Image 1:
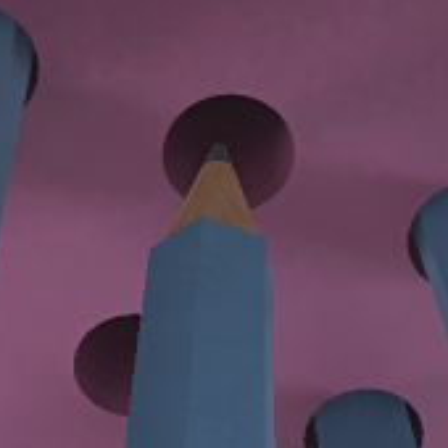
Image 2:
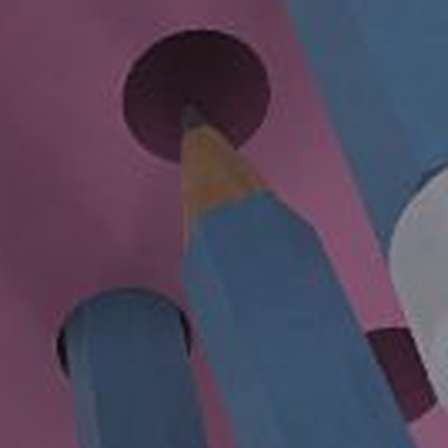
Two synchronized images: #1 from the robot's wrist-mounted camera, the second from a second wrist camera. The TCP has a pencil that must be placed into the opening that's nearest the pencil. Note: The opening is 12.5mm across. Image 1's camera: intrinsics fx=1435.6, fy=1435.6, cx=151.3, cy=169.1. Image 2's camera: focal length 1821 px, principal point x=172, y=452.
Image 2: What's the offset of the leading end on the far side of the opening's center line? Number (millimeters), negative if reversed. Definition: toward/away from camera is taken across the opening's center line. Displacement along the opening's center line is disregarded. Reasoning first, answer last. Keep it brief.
Image 2: leading end at x=188, y=110, opening at x=196, y=98
Image 1: leading end at x=218, y=148, opening at x=228, y=154
Let g be the gap along the axis, d the offset away from image 2's camera, and s the offset to the right in image 2
s ≈ -0.9 mm
In image 2 it looks 0.8 mm out along the axis: 0.48 g + 0.88 d + 0.01 s = 0.8
In image 1 it looks -0.8 mm across the axis (right is positive): -1.0 d + 0.02 s = -0.8
Solving: g = 0.3 mm, d = 0.8 mm
Answer: 0.8
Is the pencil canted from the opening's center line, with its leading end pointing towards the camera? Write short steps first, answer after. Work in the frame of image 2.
If it were straight, the pencil would be seen about 29° from end-on
It's seen about 34° from end-on
Its tail end leans 34 - 29 = 5° away from the camera, so its leading end points towards the camera
Answer: yes
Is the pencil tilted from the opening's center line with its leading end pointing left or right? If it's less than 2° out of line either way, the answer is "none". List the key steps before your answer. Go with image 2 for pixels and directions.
Leading end at x=188, y=110
30 mm back along its center line: x=278, y=330
If it were straight, that would be at x=242, y=314
The difference has a component of 31.1 px right
At about 14.1 px/mm, that's 31.1 / 14.1 = 2.2 mm
Its tail end leans asin(2.2 / 30) = 4° that way, so its leading end points left
Answer: left
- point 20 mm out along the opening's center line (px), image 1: x=240, y=260
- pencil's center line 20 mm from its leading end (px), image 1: x=211, y=270
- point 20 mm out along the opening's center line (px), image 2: x=231, y=225
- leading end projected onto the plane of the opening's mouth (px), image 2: x=187, y=109
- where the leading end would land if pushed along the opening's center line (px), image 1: x=218, y=147
